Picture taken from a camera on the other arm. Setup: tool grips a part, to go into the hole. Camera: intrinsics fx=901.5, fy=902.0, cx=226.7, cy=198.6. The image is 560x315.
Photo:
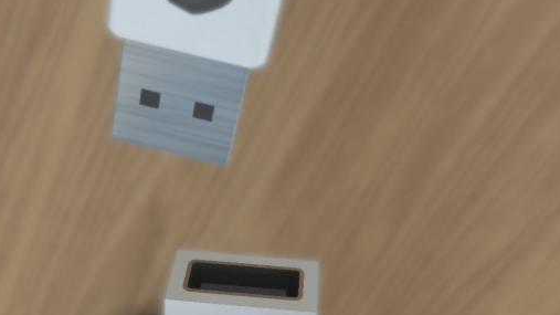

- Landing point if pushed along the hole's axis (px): (175, 276)

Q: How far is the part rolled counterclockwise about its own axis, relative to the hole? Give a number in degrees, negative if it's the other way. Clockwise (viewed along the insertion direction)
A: -3

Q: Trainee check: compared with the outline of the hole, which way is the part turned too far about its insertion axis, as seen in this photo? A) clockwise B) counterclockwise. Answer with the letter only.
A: A
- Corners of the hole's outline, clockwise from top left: (192, 261), (300, 271), (298, 298), (186, 288)
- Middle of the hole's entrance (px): (244, 279)
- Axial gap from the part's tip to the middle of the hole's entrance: 17.5 mm
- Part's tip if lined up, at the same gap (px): (249, 144)
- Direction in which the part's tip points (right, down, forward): [-0.18, 0.79, 0.59]
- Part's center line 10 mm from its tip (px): (188, 55)
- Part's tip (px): (173, 141)
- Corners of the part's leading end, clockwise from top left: (121, 117), (234, 144), (227, 167), (110, 139)

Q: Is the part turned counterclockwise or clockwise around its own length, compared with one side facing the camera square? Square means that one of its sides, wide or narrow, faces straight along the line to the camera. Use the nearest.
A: Clockwise
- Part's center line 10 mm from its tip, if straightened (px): (171, 51)
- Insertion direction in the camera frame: [-0.02, 0.83, 0.56]

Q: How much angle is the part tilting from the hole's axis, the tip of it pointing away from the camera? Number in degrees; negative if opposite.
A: 3

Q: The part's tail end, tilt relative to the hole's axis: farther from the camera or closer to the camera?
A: Closer

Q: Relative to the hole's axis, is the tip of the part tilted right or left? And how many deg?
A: 9 deg left

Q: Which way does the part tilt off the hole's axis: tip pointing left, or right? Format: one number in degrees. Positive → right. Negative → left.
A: -9
